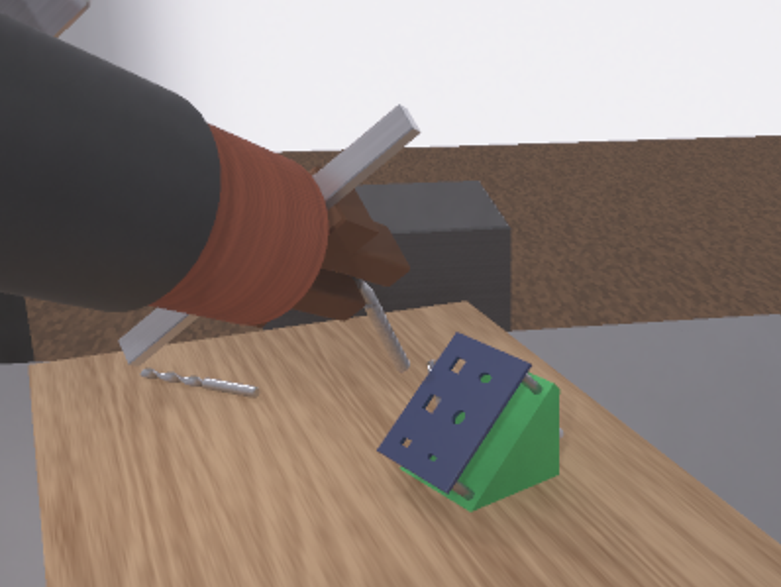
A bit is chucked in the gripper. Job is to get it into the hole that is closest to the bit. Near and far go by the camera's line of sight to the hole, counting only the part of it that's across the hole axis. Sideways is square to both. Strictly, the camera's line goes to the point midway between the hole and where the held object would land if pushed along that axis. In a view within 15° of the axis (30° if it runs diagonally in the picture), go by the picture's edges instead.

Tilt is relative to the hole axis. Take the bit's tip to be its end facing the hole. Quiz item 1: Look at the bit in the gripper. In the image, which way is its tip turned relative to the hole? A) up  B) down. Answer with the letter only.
B
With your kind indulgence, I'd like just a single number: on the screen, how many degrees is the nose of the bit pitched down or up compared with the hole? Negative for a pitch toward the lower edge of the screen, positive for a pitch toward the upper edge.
-20°
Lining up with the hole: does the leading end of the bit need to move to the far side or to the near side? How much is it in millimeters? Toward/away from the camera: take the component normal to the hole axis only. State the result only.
Far side, 1.9 mm
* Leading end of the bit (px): (403, 367)
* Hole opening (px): (458, 417)
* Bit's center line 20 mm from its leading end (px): (384, 331)
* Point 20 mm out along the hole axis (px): (432, 396)
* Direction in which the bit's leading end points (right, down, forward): [0.32, 0.78, 0.54]
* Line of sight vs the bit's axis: 57°
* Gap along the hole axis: 43.8 mm
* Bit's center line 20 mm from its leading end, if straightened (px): (373, 343)
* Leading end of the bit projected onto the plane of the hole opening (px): (463, 416)
